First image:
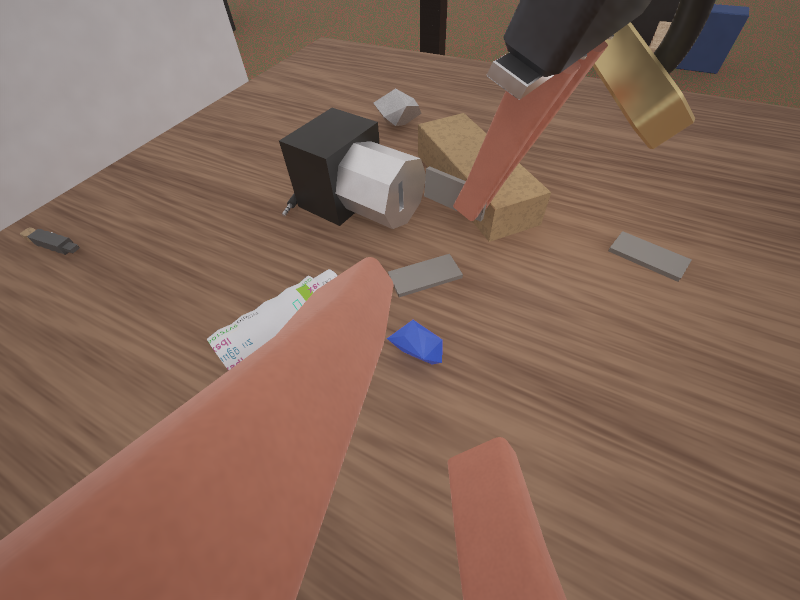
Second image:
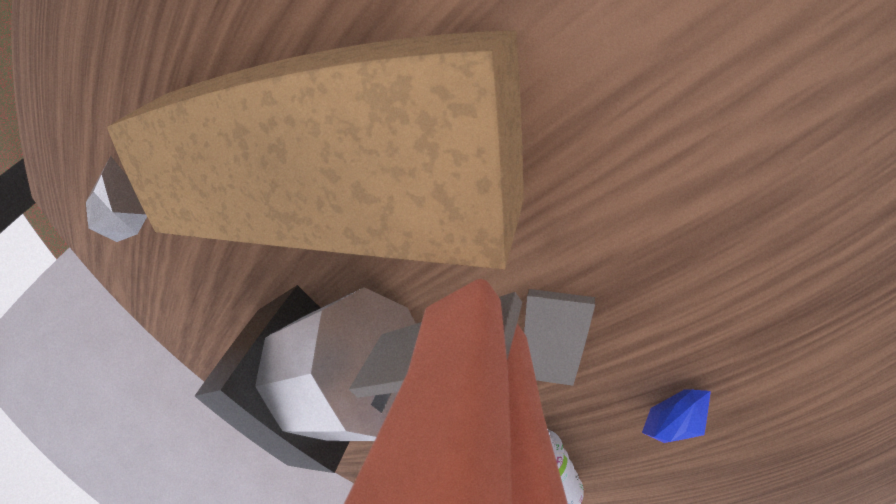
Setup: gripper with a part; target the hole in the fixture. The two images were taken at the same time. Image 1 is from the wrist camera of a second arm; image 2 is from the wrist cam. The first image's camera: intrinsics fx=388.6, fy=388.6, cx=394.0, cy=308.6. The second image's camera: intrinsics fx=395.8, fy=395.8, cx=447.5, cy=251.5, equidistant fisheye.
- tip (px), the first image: (426, 181)
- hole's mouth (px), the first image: (401, 196)
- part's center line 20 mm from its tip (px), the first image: (449, 191)
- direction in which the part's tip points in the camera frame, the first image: [-0.79, -0.48, 0.39]
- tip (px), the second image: (369, 364)
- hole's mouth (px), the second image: (389, 380)
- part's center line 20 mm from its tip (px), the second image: (418, 353)
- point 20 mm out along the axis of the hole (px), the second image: (431, 371)
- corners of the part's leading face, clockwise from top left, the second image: (381, 334), (388, 342), (356, 397), (348, 389)
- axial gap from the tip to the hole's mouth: 11.4 mm
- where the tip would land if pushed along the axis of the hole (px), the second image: (347, 369)
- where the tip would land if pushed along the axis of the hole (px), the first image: (413, 176)

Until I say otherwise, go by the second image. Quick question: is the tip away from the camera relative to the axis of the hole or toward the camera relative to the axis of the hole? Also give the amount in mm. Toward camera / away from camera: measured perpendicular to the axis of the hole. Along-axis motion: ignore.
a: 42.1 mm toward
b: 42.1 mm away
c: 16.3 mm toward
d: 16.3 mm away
c

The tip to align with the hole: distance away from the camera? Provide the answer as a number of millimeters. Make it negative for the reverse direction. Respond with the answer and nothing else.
16.3

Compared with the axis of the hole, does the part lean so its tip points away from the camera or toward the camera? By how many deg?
3° toward

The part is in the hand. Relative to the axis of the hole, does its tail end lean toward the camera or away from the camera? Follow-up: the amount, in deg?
3° away

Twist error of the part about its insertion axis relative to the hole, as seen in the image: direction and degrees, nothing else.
clockwise 4°

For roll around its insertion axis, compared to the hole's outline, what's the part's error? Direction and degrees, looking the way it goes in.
Clockwise 4°
